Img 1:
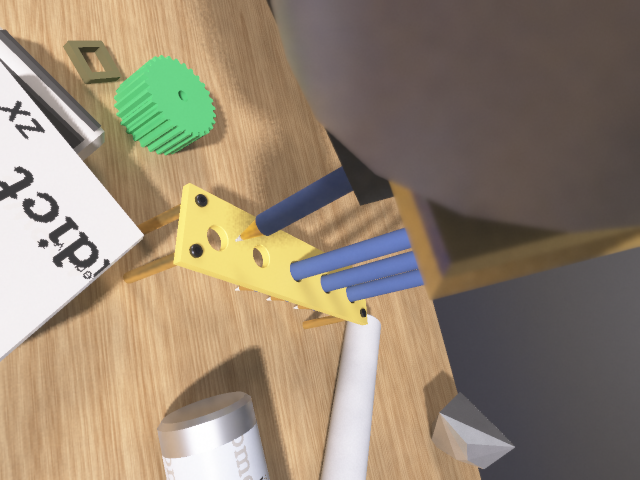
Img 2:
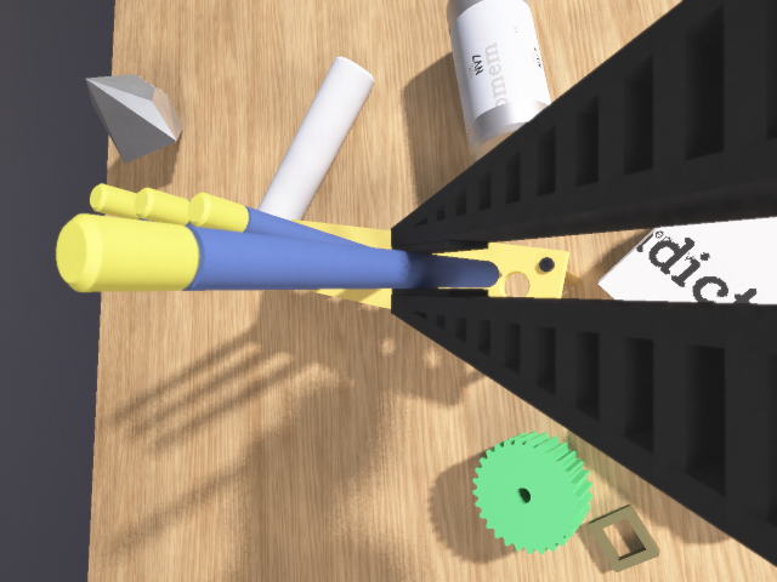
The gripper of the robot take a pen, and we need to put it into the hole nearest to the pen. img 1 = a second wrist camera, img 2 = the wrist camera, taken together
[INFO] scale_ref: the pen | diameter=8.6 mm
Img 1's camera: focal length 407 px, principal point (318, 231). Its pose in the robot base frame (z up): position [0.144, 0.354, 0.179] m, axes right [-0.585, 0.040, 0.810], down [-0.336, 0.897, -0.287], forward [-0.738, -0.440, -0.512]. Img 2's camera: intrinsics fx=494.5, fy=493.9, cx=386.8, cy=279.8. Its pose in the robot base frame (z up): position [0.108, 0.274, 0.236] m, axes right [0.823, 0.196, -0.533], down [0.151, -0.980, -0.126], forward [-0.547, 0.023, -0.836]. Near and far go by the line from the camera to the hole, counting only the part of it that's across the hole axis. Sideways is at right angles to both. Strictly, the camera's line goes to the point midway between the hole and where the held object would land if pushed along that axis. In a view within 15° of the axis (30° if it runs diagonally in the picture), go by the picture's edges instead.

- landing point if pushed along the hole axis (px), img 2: (508, 277)
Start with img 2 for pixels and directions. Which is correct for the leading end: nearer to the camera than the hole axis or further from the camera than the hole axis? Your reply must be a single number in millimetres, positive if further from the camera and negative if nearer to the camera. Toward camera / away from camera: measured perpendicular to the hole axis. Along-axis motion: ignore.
+3
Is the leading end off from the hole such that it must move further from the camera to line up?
no
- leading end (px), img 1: (235, 240)
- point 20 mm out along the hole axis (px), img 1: (255, 222)
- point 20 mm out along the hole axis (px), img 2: (494, 278)
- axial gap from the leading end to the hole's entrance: 7 mm
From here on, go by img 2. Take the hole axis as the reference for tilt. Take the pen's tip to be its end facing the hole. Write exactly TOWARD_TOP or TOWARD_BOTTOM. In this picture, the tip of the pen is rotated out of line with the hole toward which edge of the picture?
TOWARD_TOP
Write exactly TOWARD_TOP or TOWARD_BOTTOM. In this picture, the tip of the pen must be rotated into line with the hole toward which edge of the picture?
TOWARD_BOTTOM
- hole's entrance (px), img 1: (218, 237)
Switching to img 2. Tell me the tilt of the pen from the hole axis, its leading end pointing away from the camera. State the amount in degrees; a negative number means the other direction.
+3
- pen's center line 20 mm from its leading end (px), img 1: (274, 219)
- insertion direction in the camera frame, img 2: [0.53, 0.13, 0.84]
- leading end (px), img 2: (501, 275)
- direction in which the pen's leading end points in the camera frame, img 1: [-0.79, 0.40, 0.47]
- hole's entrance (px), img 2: (514, 285)
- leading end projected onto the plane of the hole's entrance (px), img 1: (222, 245)
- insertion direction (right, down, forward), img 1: [-0.81, 0.29, 0.51]
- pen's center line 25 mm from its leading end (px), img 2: (473, 273)
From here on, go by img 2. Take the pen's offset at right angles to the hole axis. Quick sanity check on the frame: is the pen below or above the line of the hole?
Above
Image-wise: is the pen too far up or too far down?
Too far up
